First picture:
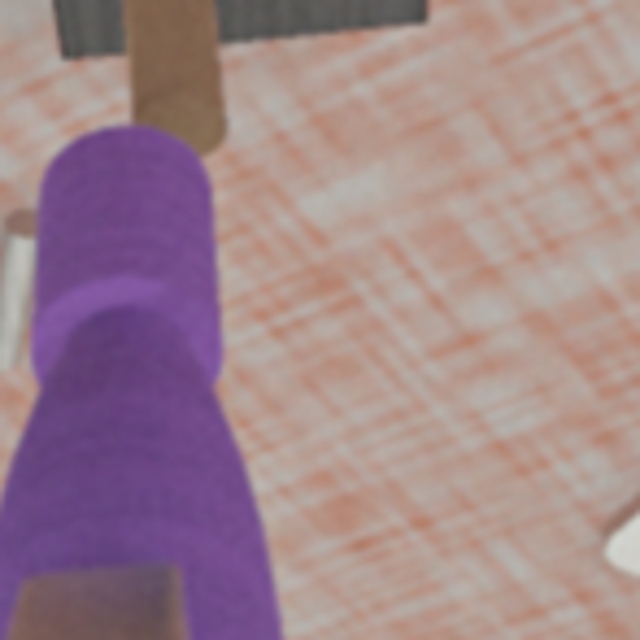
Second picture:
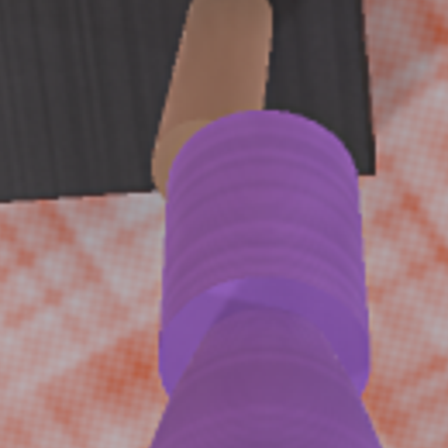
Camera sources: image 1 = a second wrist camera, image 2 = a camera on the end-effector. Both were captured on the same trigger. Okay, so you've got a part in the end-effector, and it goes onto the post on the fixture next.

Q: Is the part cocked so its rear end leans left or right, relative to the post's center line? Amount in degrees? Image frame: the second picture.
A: Right, 4.3 degrees
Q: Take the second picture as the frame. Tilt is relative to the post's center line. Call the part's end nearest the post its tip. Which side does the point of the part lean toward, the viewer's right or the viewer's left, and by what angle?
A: The viewer's left, 4.3°
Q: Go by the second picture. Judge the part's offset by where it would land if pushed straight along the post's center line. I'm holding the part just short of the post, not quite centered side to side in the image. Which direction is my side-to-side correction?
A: Leftward.
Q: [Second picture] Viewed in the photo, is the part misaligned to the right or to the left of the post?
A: Right
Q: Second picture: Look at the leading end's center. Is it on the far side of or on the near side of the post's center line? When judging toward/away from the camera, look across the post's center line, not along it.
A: Near side
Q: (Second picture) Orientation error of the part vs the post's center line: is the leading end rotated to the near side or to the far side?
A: Near side
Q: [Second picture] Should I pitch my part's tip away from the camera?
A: Yes.
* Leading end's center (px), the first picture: [125, 196]
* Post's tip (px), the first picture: [180, 130]
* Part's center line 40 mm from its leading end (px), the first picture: [127, 517]
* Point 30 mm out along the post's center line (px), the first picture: [205, 404]
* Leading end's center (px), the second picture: [263, 188]
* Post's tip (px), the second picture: [203, 168]
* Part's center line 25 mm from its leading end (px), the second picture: [264, 390]
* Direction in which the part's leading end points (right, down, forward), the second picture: [0.01, -0.52, 0.85]
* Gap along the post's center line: 6.8 mm
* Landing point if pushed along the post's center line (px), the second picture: [266, 158]
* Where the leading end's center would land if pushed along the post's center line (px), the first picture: [122, 140]
